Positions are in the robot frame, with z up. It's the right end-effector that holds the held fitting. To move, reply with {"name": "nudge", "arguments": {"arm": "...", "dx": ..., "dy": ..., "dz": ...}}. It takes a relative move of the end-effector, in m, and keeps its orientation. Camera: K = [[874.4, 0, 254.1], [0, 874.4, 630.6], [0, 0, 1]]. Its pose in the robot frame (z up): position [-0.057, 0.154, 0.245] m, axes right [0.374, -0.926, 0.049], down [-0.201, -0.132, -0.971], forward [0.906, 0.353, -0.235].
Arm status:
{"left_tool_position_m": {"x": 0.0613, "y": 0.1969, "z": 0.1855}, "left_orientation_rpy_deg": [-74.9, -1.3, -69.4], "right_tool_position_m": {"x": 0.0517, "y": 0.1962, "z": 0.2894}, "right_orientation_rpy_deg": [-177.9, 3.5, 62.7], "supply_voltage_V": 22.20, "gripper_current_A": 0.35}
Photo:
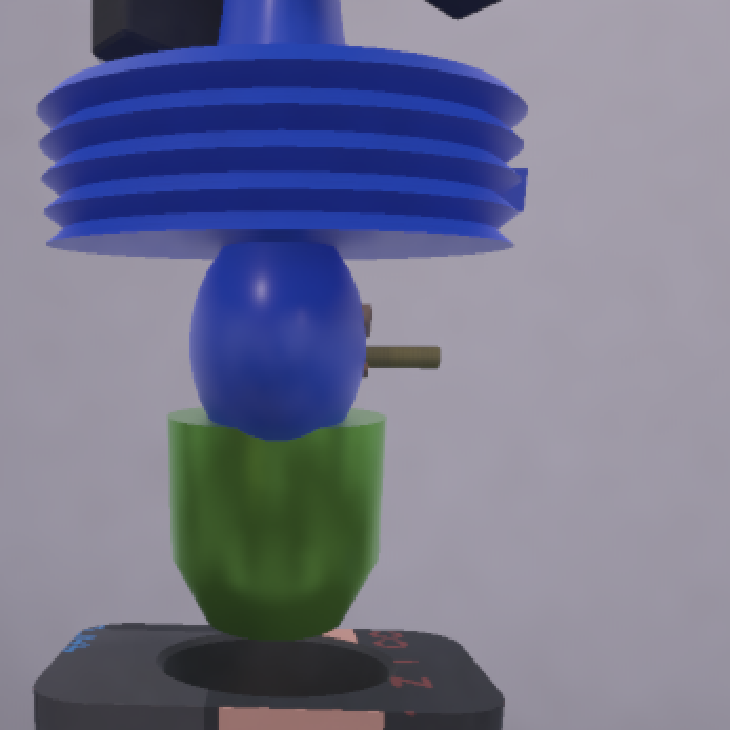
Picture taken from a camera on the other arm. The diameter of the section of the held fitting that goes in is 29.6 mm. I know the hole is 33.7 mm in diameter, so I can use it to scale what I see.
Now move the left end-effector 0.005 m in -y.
{"name": "nudge", "arguments": {"arm": "left", "dx": 0.0000, "dy": -0.0050, "dz": 0.0000}}
